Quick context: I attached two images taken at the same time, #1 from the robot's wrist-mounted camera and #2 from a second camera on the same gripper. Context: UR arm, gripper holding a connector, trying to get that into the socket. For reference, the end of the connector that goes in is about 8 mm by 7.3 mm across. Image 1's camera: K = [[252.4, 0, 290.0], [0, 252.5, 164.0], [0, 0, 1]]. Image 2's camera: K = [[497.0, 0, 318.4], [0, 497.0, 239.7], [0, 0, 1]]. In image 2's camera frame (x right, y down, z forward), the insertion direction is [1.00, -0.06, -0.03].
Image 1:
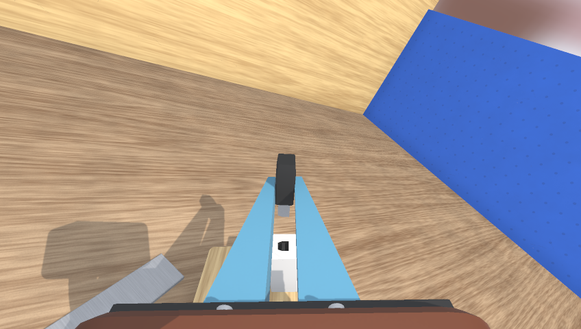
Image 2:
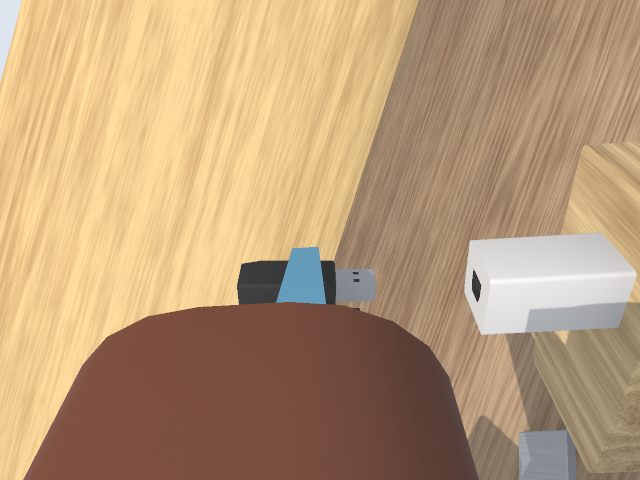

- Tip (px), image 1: [283, 212]
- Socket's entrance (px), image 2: [476, 286]
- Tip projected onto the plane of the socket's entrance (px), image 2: [474, 280]
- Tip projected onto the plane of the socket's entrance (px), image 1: [284, 244]
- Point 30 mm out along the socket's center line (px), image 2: [376, 292]
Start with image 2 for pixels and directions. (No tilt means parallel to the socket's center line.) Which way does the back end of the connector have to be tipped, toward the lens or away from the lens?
Away from the lens
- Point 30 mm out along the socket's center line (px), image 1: [281, 215]
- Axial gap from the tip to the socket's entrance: 30.4 mm
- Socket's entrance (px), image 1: [283, 246]
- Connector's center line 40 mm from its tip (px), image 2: [242, 286]
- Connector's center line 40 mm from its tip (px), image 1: [286, 160]
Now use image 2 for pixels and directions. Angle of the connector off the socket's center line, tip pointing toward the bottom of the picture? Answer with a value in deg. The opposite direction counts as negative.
3
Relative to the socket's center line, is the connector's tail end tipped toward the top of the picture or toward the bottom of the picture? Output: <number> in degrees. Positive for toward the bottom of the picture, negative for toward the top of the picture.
-3
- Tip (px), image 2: [374, 286]
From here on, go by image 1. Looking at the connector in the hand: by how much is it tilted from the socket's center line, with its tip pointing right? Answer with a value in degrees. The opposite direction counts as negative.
-4
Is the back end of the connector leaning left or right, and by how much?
Right, 4°
